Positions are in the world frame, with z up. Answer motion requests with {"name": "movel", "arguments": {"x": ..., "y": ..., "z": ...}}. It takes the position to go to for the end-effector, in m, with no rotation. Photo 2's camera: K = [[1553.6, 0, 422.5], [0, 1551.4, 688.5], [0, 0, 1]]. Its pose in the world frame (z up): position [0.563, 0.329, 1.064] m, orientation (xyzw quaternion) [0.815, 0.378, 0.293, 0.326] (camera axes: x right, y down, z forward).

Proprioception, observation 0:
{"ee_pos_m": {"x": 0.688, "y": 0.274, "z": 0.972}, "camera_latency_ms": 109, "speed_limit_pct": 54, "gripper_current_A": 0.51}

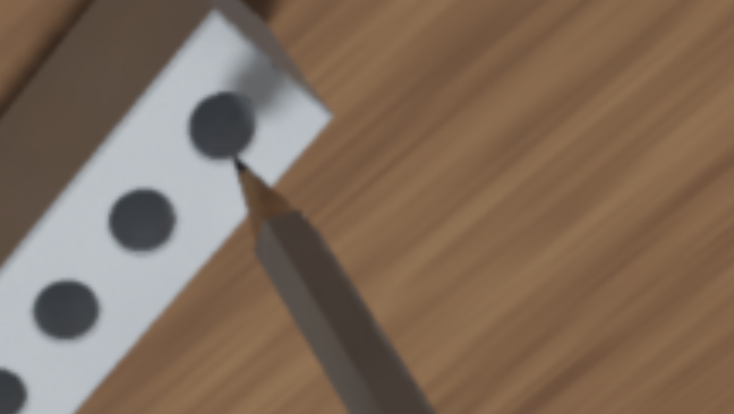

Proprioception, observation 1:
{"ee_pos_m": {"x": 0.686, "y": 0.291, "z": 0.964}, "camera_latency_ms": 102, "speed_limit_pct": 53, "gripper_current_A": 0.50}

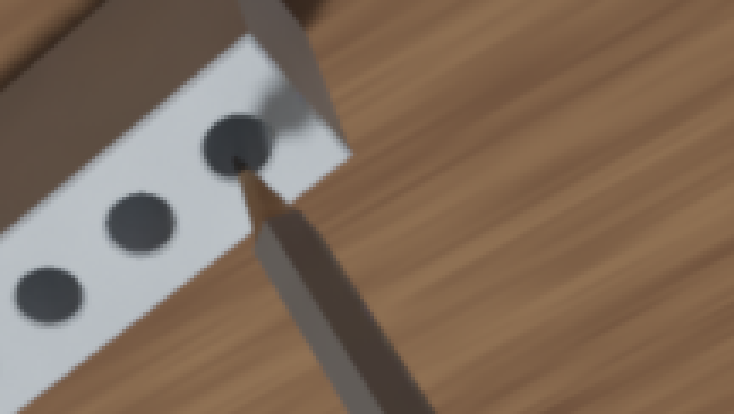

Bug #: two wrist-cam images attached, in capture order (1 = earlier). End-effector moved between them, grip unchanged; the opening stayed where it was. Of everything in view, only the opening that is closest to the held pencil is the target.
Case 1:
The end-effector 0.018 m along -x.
{"name": "movel", "arguments": {"x": 0.668, "y": 0.291, "z": 0.964}}

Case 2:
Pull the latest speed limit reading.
53%

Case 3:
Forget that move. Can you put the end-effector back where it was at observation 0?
{"name": "movel", "arguments": {"x": 0.688, "y": 0.274, "z": 0.972}}

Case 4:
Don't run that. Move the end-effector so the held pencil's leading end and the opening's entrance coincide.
{"name": "movel", "arguments": {"x": 0.686, "y": 0.292, "z": 0.962}}
